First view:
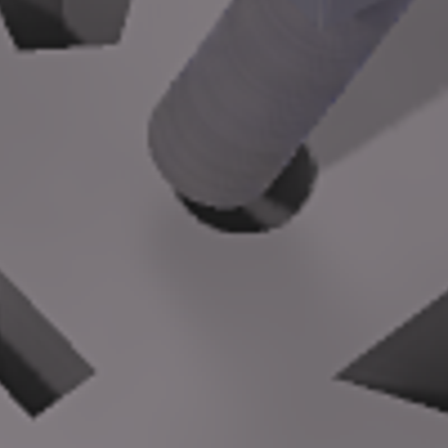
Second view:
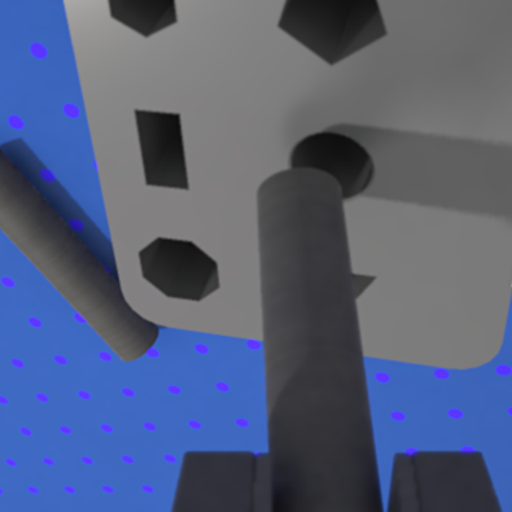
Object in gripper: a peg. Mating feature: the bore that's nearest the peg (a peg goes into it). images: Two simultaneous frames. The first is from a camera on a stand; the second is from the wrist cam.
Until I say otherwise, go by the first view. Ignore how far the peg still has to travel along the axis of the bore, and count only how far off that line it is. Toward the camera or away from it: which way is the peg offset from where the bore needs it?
Toward

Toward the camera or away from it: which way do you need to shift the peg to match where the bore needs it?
Away

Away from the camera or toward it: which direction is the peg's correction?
Away from the camera.

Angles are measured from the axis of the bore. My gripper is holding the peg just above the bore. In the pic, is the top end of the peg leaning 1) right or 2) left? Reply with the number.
1

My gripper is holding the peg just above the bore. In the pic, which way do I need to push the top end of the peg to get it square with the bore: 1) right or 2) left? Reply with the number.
2

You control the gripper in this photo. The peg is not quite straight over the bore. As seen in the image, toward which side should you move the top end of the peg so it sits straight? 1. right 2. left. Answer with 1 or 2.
2

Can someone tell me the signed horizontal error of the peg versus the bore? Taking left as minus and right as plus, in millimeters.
-3.7 mm

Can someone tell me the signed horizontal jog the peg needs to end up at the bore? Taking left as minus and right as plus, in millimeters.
+3.7 mm
